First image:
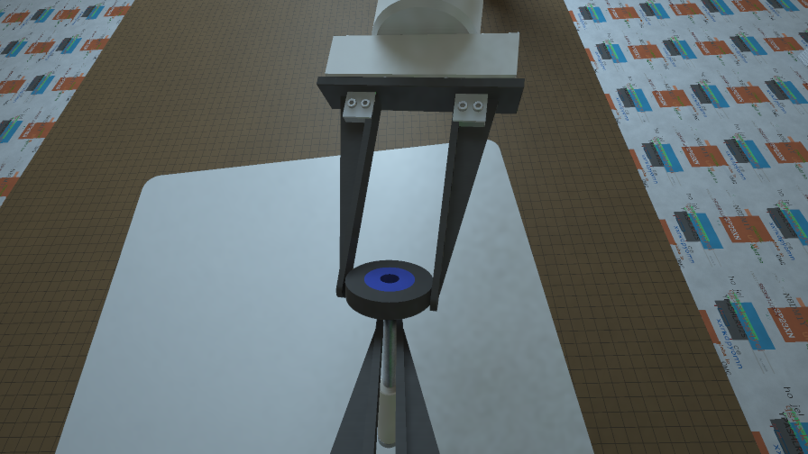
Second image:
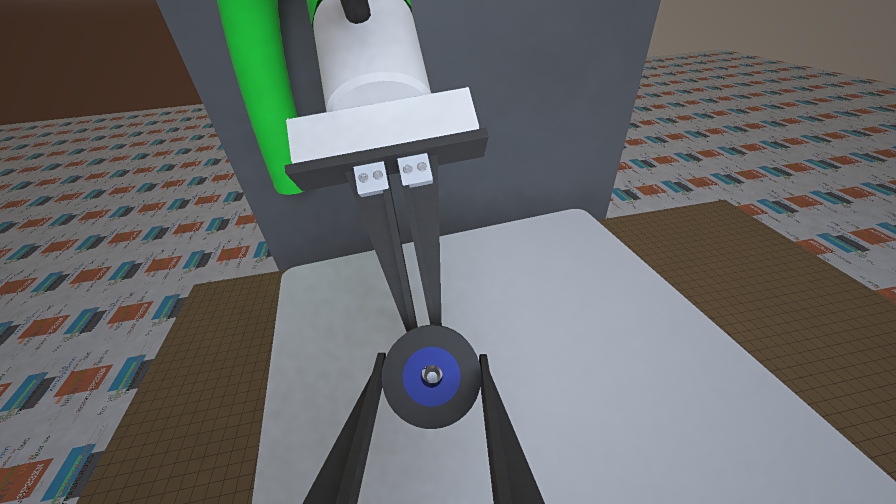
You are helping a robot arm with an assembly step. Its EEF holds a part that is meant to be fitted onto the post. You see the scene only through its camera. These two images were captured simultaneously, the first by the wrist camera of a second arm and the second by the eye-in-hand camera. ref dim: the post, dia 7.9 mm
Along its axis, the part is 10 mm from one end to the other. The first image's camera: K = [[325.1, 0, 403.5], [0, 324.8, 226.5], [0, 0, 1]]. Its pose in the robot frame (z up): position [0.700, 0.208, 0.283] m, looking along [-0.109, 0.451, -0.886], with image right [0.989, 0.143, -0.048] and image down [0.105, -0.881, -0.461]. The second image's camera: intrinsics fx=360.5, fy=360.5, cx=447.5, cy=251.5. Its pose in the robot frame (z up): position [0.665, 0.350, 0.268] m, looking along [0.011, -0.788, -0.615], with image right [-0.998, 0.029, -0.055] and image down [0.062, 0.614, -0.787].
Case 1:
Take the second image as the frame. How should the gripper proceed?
Move the part 2.3 mm toward the bottom of the picture. Then guide it straight on.
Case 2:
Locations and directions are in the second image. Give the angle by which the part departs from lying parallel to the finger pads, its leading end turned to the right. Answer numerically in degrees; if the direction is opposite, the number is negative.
0
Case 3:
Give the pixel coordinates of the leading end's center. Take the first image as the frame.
(389, 295)
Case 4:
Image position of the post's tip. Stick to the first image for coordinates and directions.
(390, 295)
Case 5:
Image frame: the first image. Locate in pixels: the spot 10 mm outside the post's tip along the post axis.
(390, 278)
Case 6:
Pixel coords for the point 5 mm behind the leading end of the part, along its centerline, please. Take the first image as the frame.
(389, 286)
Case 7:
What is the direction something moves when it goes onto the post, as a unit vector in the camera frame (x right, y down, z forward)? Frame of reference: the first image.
[-0.02, 0.94, 0.33]
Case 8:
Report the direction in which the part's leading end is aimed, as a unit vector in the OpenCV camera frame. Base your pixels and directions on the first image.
[-0.03, 0.95, 0.33]
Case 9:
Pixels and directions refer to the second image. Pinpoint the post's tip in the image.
(432, 376)
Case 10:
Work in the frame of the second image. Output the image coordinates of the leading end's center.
(432, 372)
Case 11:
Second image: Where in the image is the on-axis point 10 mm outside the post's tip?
(431, 381)
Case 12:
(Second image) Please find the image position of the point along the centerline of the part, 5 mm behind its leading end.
(431, 374)
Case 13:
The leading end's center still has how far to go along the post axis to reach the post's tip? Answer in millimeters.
1.3 mm
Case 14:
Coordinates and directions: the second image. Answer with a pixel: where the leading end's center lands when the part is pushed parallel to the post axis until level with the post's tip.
(432, 371)
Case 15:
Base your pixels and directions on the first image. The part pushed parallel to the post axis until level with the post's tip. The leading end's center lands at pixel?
(389, 297)
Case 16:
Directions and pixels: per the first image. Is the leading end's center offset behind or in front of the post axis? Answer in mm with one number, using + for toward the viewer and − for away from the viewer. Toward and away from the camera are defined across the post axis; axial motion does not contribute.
2.3
